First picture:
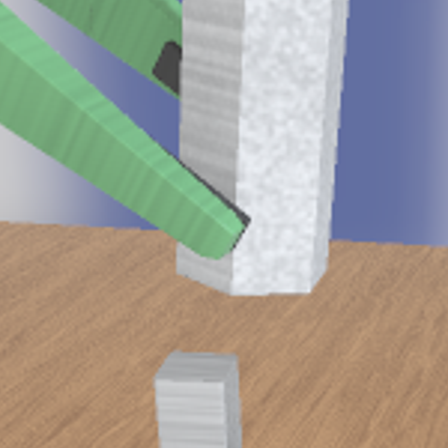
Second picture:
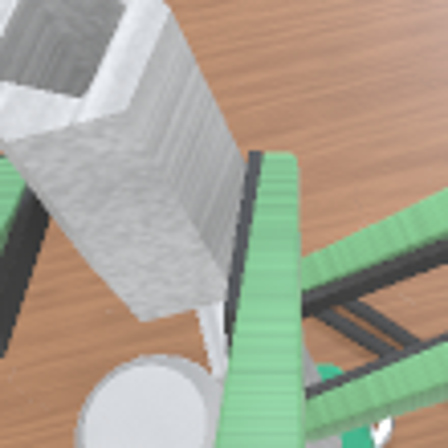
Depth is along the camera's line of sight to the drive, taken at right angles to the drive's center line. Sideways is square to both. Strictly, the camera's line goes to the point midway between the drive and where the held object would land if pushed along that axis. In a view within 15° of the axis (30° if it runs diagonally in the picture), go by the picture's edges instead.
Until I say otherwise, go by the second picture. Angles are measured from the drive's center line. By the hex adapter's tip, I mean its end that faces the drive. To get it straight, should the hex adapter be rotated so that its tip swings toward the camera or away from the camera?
Away from the camera
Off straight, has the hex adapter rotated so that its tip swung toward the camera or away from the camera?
Toward the camera
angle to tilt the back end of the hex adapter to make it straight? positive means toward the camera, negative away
+5°
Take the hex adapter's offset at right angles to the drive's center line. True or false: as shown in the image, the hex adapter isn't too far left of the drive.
False
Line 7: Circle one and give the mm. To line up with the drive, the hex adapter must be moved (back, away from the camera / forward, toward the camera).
Forward, toward the camera, 8.3 mm
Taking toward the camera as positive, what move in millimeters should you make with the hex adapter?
8.3 mm
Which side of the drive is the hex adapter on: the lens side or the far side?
the far side
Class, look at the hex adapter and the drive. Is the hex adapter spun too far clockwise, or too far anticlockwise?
clockwise
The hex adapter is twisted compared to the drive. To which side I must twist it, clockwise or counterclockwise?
Counterclockwise
